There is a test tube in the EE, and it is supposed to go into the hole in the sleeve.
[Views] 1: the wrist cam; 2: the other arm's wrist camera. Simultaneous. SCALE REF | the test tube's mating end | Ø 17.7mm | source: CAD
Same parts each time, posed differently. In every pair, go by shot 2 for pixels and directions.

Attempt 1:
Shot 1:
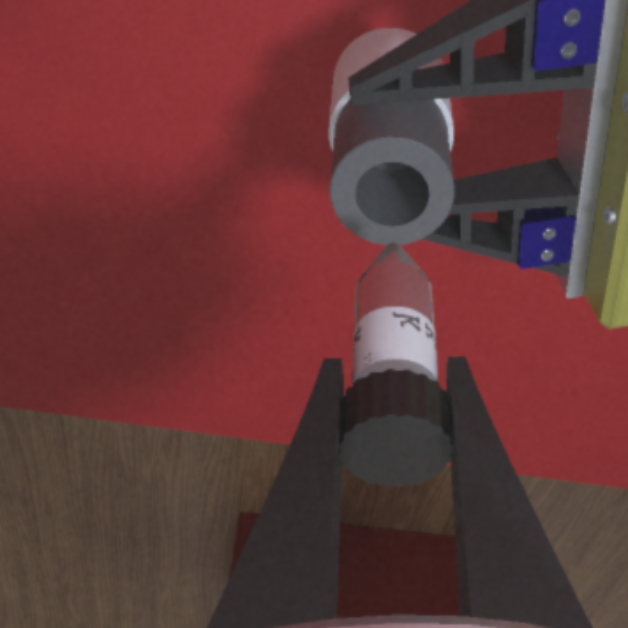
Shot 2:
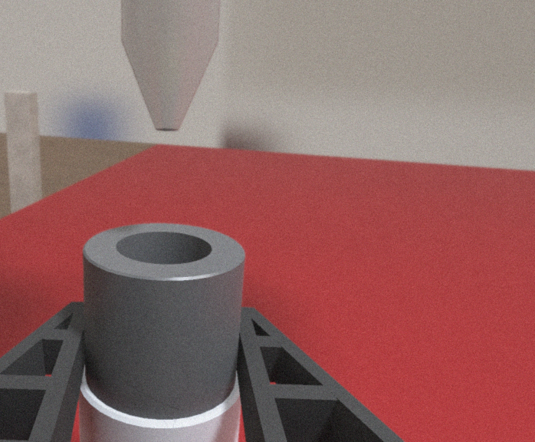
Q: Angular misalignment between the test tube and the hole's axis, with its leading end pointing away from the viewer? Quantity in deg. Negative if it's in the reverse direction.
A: 0
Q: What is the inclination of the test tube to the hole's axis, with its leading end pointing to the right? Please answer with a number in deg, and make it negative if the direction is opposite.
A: 0
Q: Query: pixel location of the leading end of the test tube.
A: (167, 129)
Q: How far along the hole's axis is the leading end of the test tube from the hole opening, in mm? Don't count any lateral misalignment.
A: 23.6 mm

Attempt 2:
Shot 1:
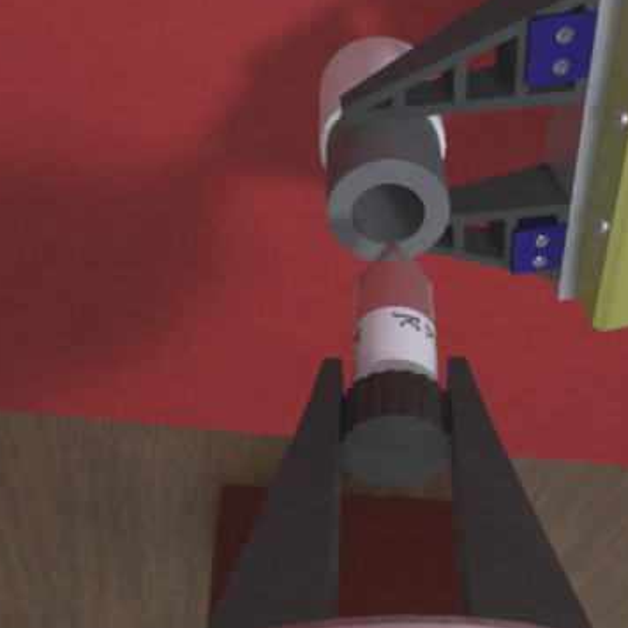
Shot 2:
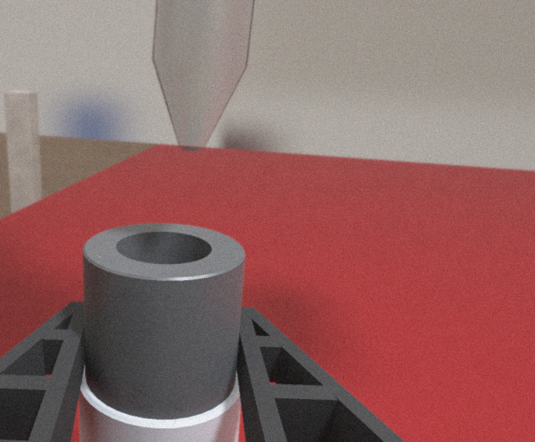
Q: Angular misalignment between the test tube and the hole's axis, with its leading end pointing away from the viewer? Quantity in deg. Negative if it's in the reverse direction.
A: -3
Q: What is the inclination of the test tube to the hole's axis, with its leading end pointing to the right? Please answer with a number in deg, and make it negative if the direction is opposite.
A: -3
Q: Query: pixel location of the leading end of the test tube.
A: (191, 149)
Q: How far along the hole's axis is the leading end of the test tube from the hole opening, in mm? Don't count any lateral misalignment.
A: 20.0 mm
